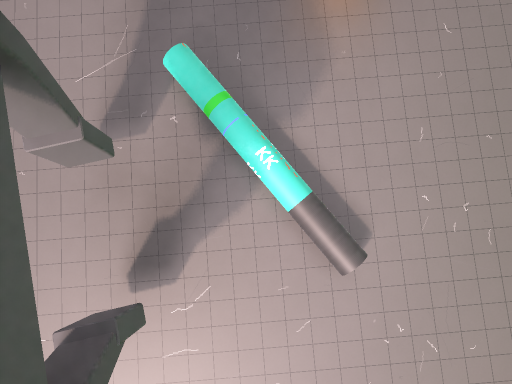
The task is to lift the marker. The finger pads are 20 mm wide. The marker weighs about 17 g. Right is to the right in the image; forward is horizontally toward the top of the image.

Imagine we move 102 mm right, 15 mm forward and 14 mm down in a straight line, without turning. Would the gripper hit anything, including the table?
Yes
